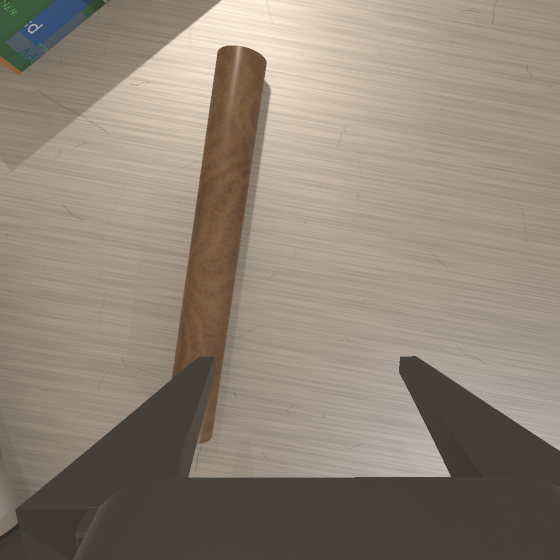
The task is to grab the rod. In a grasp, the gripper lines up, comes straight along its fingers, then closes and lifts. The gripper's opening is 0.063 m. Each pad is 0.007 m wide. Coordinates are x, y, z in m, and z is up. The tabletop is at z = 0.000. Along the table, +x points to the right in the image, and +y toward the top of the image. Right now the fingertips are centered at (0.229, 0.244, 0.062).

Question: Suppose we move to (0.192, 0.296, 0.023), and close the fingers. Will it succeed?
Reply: No.
